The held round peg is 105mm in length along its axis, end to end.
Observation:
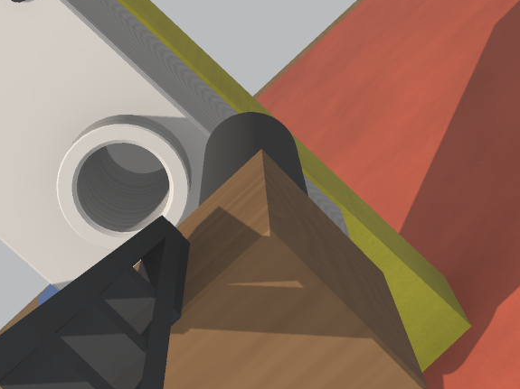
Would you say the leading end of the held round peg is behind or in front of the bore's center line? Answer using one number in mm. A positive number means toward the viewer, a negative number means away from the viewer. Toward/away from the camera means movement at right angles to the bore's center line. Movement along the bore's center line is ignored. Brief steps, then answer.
Leading end at (251, 157), bore at (122, 189)
Gap along the axis ≈ 3.4 mm
Pushed straight in, it lands at (250, 153)
Its miss has a component of 56.2 px toward the viewer
Scale that way ≈ 4.31 px/mm
Offset = 56.2 / 4.31 = 13.0 mm
=> 13.0

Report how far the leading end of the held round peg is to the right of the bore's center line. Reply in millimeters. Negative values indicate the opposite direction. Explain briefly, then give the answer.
Leading end at (251, 157), bore at (122, 189)
Gap along the axis ≈ 3.4 mm
Pushed straight in, it lands at (250, 153)
Its miss has a component of 120.2 px to the right
Scale that way ≈ 4.46 px/mm
Offset = 120.2 / 4.46 = 27.0 mm
=> 27.0

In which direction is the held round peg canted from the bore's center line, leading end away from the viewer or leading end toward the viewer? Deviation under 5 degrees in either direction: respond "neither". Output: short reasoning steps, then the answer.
If it were straight, the held round peg would be seen about 15° from end-on
It's seen about 15° from end-on
Its tail end leans 15 - 15 = 0°
=> neither

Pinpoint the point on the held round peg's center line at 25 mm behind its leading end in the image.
(253, 190)

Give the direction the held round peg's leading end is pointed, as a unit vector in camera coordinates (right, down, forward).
[0.00, -0.18, 0.98]

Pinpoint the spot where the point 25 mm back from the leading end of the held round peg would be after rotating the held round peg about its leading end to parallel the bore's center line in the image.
(253, 190)

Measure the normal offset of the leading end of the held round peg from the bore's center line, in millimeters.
29.9
